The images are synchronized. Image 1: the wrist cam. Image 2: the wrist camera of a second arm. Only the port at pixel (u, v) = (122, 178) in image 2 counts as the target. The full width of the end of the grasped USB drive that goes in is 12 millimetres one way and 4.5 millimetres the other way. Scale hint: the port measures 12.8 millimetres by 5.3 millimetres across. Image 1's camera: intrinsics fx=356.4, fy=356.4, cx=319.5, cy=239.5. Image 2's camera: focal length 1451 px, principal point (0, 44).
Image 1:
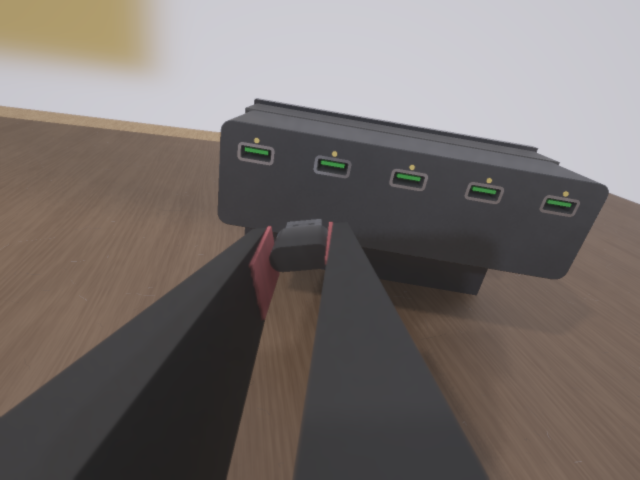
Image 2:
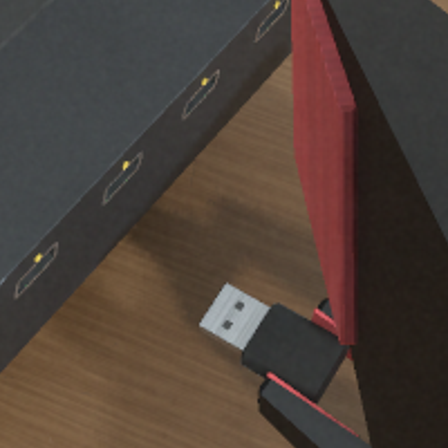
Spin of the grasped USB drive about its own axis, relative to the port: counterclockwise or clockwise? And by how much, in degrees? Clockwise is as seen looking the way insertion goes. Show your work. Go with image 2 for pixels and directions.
Across its tip, its midline runs from (199, 327) to (226, 285)
Matched to the port, that would run from (198, 324) to (226, 288)
So it's rolled about 15° counterclockwise
Final answer: Counterclockwise, 15°

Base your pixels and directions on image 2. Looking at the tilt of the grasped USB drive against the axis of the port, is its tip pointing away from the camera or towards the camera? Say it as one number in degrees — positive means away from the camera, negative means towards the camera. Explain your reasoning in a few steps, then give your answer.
If it were straight, the grasped USB drive would be seen about 80° from end-on
It's seen about 75° from end-on
Its rear end leans 80 - 75 = 5° towards the camera, so its tip points away from the camera
Final answer: 5

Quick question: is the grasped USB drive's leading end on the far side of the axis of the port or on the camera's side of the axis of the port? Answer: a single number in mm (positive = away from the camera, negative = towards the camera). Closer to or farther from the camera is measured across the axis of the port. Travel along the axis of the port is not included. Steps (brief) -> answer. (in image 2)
Image 2: tip at (212, 306), port at (122, 178)
Image 1: tip at (305, 226), port at (332, 166)
Let g be the gap along the axis, d the offset away from image 2's camera, and s the offset downward in image 2
s ≈ 12.5 mm
In image 2 it looks 33.6 mm out along the axis: 0.96 g + 0.27 d - 0.01 s = 33.6
In image 1 it looks 21.4 mm out along the axis: 0.23 g + 0.87 d + 0.44 s = 21.4
Solving: g = 32.4 mm, d = 9.7 mm
Final answer: 9.7

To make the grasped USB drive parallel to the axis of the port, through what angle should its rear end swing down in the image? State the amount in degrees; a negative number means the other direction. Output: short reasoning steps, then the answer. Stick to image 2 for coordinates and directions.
Tip at (212, 306)
30 mm back along its center line: (329, 373)
If it were straight, that would be at (324, 384)
The difference has a component of 12.2 px up in the image
At about 4.52 px/mm, that's 12.2 / 4.52 = 2.7 mm
Its rear end leans asin(2.7 / 30) = 5° that way, so its tip points down in the image
Final answer: 5
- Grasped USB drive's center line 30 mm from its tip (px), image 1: (299, 257)
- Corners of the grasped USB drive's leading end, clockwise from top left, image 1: (287, 221), (321, 218), (322, 230), (289, 234)
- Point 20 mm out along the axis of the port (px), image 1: (330, 180)
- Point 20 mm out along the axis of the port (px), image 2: (192, 226)
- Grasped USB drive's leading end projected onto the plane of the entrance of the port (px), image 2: (101, 228)
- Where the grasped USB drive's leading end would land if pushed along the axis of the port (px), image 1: (312, 197)

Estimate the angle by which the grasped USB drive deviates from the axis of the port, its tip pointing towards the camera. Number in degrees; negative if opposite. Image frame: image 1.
-7

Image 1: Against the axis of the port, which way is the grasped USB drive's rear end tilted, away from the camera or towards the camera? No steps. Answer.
Towards
